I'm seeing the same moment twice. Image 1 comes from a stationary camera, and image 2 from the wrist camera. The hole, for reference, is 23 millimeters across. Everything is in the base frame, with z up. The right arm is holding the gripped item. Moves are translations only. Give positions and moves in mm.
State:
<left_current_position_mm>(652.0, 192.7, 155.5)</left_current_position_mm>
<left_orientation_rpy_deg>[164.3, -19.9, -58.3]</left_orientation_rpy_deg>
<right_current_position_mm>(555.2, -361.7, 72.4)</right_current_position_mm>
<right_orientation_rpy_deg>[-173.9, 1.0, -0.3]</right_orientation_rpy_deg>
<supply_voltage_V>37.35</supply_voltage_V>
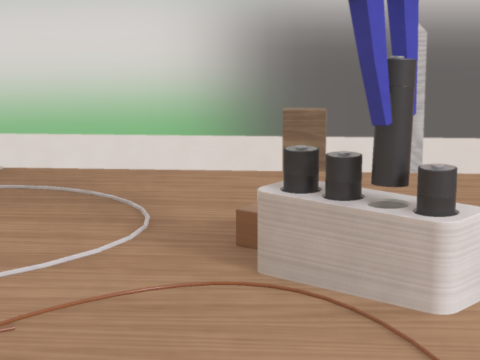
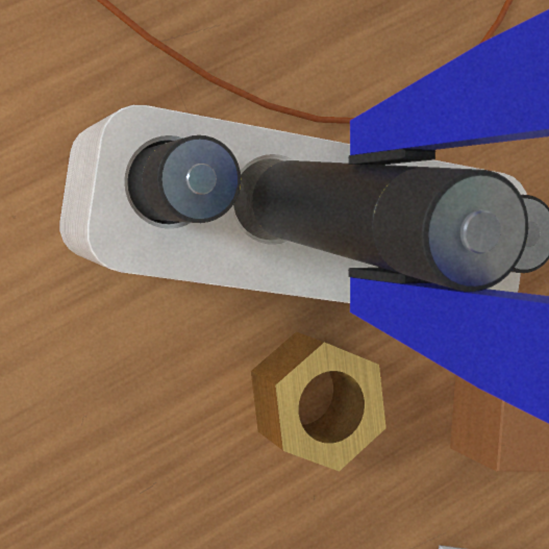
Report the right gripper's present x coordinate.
555.2

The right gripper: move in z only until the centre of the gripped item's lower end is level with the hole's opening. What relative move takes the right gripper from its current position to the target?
(0.0, 0.0, -10.8)

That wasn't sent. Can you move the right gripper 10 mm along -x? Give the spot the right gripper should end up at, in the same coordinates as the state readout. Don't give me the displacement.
(545.2, -361.7, 72.4)
